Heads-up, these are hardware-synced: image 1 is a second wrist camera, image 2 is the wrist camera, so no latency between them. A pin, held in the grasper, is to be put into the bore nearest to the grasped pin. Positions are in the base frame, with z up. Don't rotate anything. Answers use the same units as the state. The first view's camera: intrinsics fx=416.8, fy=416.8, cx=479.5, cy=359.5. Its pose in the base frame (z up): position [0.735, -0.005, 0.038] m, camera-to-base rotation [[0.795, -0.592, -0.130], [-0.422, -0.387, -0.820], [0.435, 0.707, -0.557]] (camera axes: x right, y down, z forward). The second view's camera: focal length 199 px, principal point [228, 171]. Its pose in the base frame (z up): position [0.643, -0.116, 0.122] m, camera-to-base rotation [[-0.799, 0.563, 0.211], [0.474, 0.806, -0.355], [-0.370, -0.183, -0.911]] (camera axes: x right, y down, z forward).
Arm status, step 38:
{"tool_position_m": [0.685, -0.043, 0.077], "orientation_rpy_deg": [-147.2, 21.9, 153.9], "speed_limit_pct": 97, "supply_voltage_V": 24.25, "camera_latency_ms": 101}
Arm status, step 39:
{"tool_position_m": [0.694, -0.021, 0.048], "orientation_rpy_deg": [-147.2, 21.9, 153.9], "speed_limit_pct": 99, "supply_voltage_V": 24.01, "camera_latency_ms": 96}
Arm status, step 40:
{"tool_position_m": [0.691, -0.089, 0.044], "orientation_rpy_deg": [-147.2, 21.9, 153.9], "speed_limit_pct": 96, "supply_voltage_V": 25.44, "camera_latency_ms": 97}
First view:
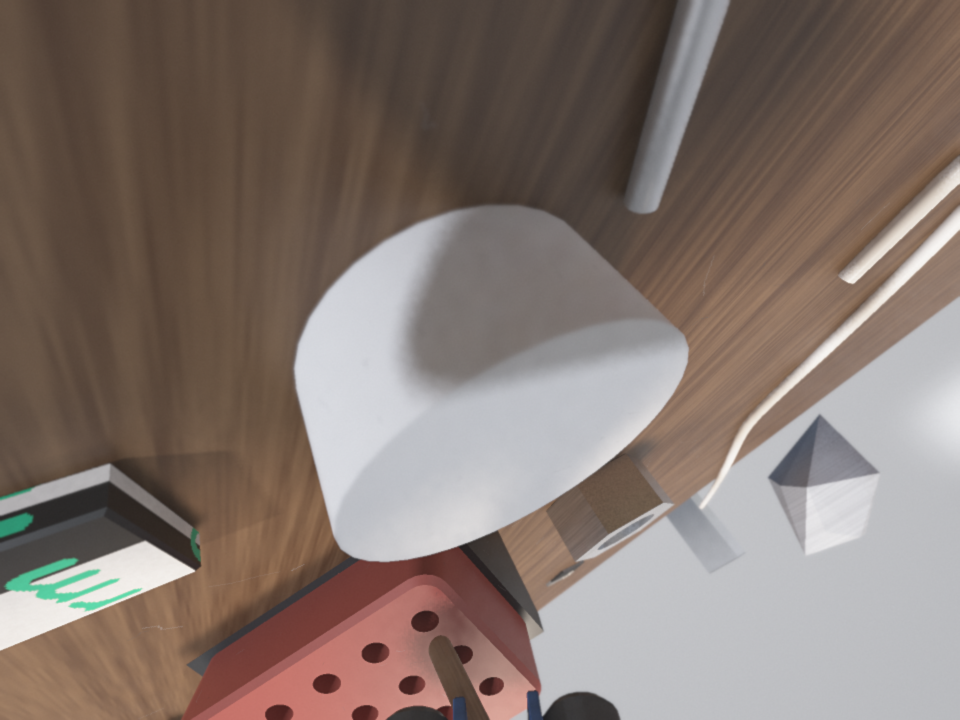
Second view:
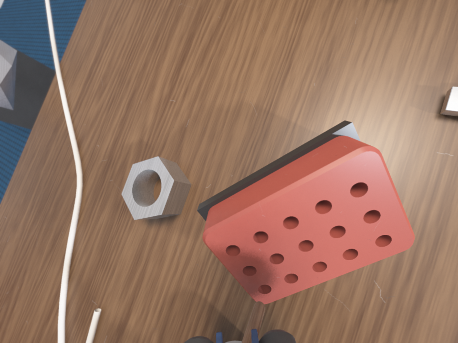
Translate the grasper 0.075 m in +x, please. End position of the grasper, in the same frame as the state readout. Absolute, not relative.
[0.766, -0.089, 0.044]
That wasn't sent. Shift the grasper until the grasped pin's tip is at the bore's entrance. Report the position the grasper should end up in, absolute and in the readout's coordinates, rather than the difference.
[0.688, -0.092, 0.039]
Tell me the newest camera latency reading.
97 ms
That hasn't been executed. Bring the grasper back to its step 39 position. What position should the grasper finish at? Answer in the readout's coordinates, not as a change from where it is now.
[0.694, -0.021, 0.048]
